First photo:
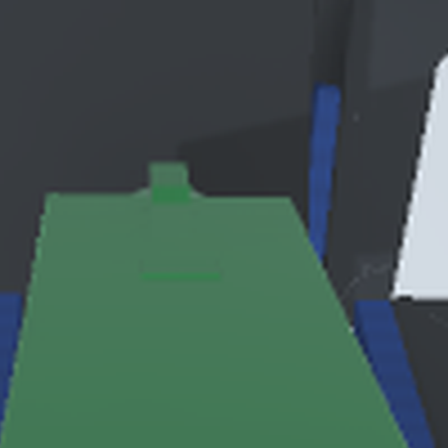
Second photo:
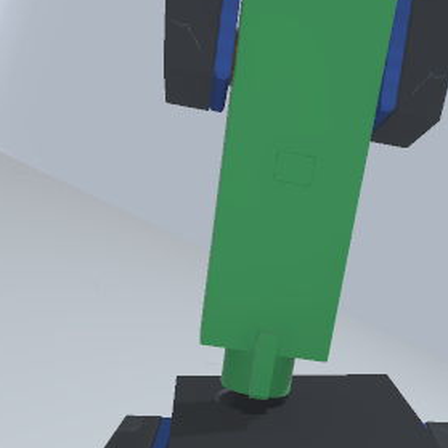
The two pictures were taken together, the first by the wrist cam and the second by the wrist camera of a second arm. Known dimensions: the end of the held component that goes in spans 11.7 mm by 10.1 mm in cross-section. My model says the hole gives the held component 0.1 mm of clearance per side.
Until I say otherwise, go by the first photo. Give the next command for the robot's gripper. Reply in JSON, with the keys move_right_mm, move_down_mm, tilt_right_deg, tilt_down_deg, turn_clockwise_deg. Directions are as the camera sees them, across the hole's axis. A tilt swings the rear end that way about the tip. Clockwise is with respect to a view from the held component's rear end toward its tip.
{"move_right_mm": 0.0, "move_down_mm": 5.2, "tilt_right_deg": 9, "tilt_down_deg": -6, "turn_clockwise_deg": 0}
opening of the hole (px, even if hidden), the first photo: (158, 310)
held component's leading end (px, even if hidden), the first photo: (165, 248)
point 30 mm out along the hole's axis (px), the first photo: (240, 383)
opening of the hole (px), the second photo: (251, 396)
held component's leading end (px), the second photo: (254, 388)
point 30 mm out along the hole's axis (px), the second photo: (253, 190)
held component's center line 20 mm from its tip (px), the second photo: (277, 247)
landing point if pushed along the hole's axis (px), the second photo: (254, 409)
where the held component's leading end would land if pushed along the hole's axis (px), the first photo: (158, 243)
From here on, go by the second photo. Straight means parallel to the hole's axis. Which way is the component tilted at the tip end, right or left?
Left
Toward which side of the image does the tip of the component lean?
Left
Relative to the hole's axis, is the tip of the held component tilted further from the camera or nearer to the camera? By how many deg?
7° nearer
